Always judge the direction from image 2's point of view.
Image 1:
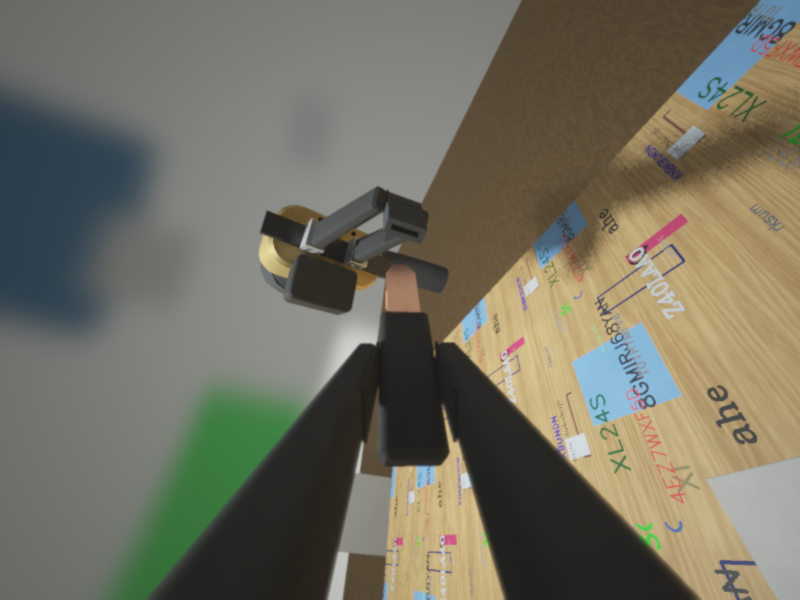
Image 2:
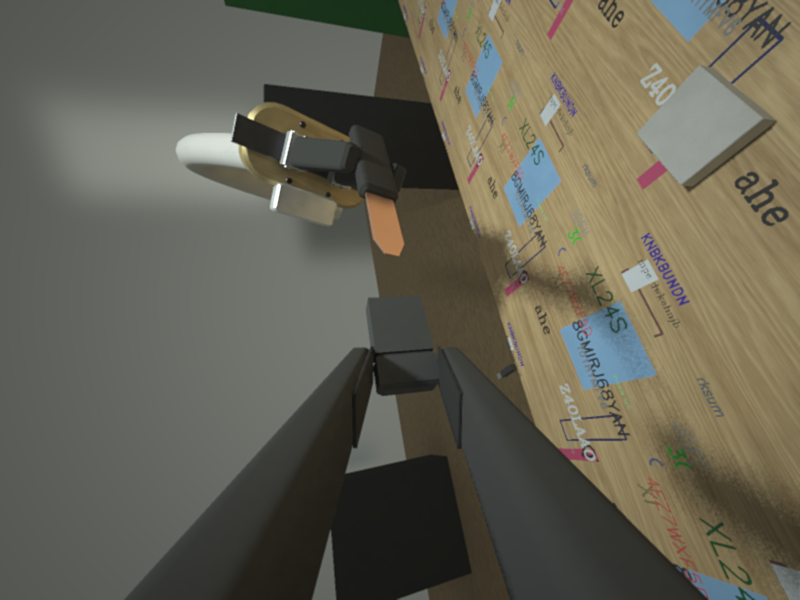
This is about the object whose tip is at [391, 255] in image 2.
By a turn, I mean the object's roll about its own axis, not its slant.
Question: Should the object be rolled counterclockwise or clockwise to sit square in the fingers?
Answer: clockwise
